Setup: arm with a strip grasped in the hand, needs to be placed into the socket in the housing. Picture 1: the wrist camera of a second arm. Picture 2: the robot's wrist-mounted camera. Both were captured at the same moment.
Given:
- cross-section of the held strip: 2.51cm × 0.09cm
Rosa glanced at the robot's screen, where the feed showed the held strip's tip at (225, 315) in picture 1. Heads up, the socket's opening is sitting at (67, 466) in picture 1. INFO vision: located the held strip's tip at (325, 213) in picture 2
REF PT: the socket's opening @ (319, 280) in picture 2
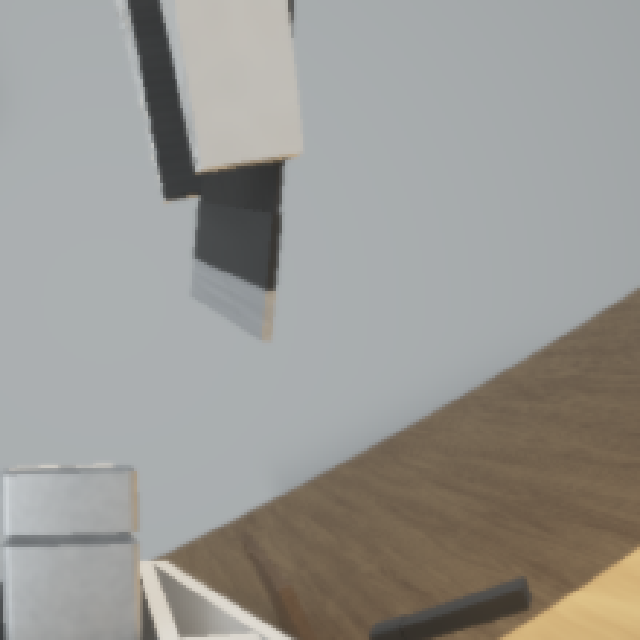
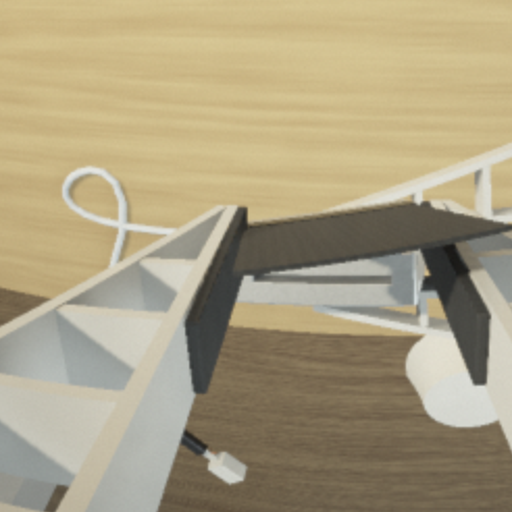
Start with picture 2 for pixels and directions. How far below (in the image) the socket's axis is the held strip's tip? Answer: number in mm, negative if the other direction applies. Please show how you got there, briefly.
Tip at (325, 213), socket at (319, 280)
Gap along the axis ≈ 13.3 mm
Pushed straight in, it lands at (341, 201)
Its miss has a component of 79.8 px up in the image
Scale that way ≈ 5.31 px/mm
Offset = 79.8 / 5.31 = 15.0 mm
So: -15.0
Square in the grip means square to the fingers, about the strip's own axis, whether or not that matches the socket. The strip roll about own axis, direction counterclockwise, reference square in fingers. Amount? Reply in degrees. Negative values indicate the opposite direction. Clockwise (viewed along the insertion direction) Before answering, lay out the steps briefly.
Across its tip, its midline runs from (247, 223) to (401, 202)
Square in the fingers, that would run from (246, 215) to (402, 210)
So it's rolled about 6° counterclockwise
So: 6
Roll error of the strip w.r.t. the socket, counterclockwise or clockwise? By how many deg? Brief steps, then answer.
Across its tip, its midline runs from (247, 223) to (401, 202)
Matched to the socket, that would run from (246, 216) to (402, 209)
So it's rolled about 5° counterclockwise
So: 5 degrees counterclockwise
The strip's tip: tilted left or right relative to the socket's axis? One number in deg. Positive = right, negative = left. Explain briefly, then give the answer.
Tip at (325, 213)
30 mm back along its center line: (352, 233)
If it were straight, that would be at (268, 256)
The difference has a component of 80.9 px right
At about 8.71 px/mm, that's 80.9 / 8.71 = 9.3 mm
Its tail end leans asin(9.3 / 30) = 18° that way, so its tip points left
So: -18
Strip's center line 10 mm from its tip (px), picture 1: (234, 206)
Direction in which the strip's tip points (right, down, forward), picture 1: [-0.06, 0.99, 0.14]
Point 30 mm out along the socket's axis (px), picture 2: (271, 335)
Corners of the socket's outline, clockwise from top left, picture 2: (252, 274), (390, 275), (391, 284), (252, 282)
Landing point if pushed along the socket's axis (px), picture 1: (232, 460)
